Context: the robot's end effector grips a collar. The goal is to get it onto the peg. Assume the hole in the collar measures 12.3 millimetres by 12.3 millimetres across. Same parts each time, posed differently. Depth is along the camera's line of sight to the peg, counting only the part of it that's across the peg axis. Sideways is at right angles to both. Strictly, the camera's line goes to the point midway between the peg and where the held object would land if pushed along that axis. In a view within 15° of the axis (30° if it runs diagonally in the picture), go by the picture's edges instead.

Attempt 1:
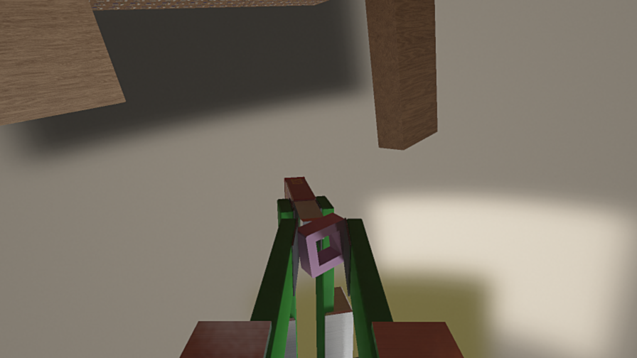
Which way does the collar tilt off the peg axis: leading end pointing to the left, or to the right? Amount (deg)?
left, 21.2°
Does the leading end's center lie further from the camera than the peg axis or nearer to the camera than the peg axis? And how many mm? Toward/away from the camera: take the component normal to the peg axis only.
further, 0.1 mm
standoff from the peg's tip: 10.2 mm

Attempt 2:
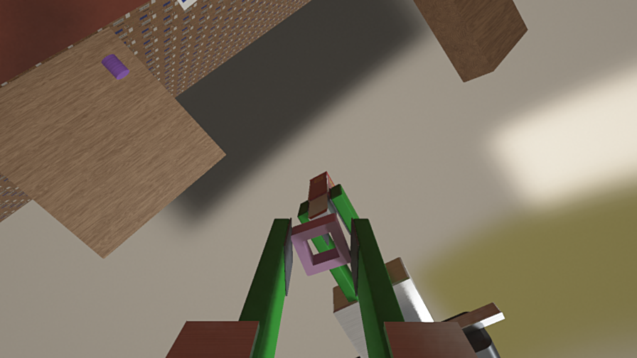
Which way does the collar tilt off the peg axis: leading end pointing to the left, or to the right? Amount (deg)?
0.0°
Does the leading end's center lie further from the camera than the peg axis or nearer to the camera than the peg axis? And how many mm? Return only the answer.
nearer, 1.6 mm
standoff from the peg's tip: 21.1 mm

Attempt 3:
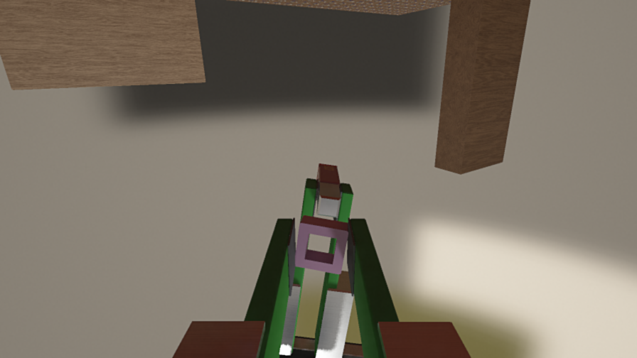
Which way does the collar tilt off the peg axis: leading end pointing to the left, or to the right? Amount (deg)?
right, 5.6°
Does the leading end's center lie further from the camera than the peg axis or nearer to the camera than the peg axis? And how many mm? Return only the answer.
further, 3.4 mm
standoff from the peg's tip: 30.3 mm

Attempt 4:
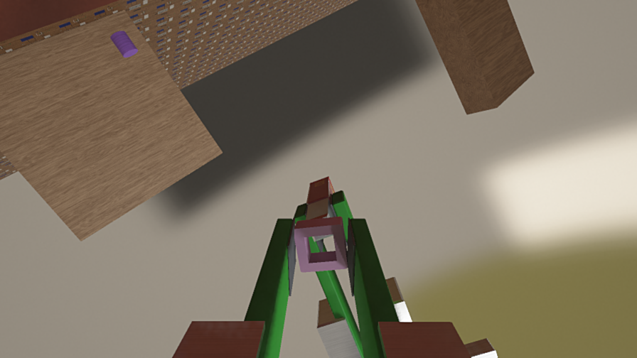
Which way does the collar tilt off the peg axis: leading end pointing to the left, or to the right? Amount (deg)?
right, 4.1°
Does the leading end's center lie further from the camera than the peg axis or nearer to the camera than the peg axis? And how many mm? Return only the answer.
further, 1.6 mm
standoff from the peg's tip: 8.7 mm

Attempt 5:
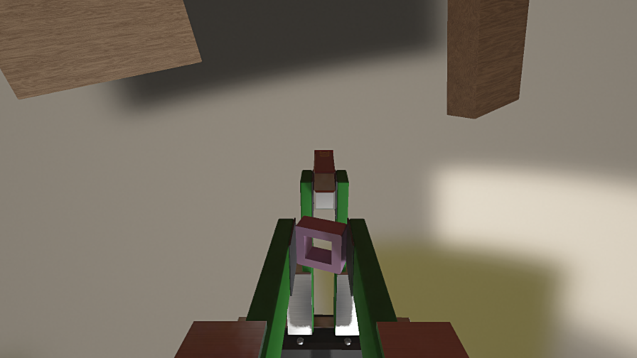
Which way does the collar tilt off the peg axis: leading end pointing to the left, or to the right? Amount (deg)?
right, 19.9°
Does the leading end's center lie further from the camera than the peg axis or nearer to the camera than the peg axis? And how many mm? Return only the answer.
further, 1.6 mm
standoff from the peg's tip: 33.5 mm

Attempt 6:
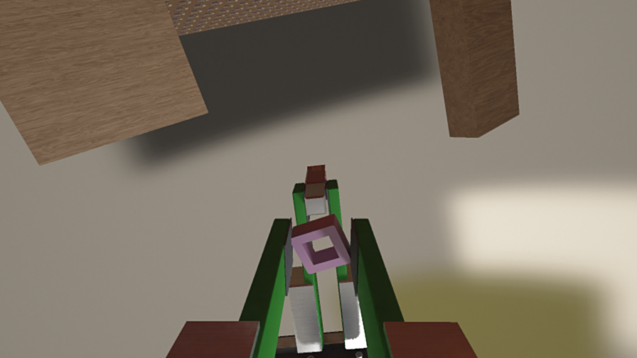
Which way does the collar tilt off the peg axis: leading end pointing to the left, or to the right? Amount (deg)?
right, 3.7°
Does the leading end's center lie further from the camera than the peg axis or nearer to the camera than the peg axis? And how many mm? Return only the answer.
nearer, 0.4 mm
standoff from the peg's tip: 39.4 mm

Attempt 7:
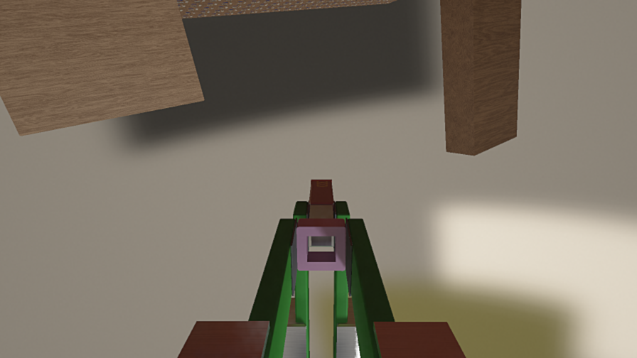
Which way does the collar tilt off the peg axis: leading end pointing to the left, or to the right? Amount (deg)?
0.0°
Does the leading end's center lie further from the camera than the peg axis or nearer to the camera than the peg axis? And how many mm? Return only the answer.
0.0 mm
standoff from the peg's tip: 2.7 mm

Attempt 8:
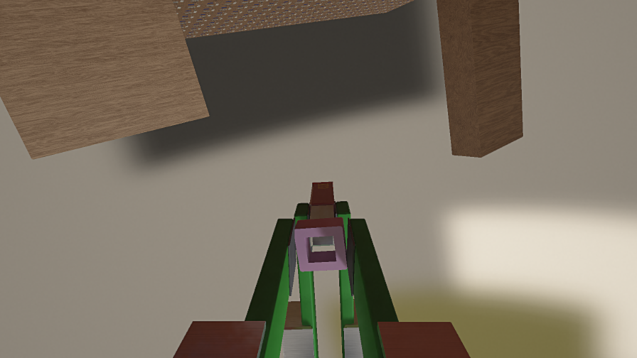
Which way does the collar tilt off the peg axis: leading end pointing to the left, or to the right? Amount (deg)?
right, 5.2°
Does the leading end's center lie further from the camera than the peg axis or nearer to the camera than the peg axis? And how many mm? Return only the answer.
further, 0.3 mm
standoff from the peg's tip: 3.1 mm
